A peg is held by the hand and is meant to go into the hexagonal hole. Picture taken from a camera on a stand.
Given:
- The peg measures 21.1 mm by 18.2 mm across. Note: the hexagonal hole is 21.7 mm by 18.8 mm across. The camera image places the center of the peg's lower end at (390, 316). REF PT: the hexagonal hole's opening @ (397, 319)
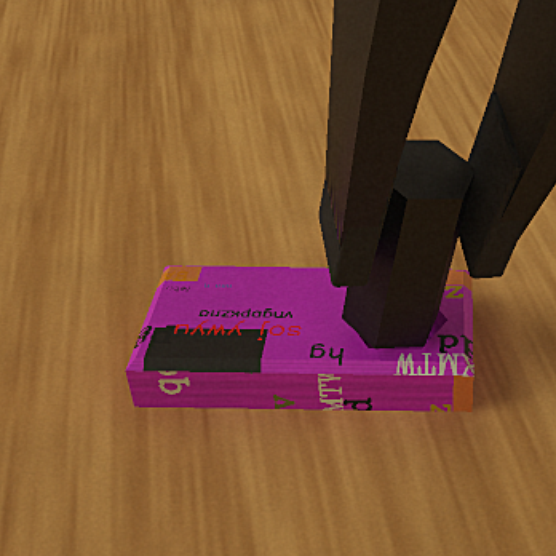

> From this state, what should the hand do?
Tilt the peg's rear end 10.4 degrees left and 4.5 degrees away from the camera, pivoting on its lower end. Roll it 16.0 degrees clockwise, as seen from its rear end. Move the peg 1.4 mm right and 1.3 mm away from the camera. Then push it straight in.
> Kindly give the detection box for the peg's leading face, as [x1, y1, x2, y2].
[343, 285, 436, 348]
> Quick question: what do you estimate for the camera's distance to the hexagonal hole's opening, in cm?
21.9 cm
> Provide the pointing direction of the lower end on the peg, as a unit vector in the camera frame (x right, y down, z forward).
[-0.20, 0.74, 0.64]
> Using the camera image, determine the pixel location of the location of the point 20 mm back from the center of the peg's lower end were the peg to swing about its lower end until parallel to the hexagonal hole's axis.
(388, 239)
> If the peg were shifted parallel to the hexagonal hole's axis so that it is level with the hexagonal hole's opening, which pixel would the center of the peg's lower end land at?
(390, 323)
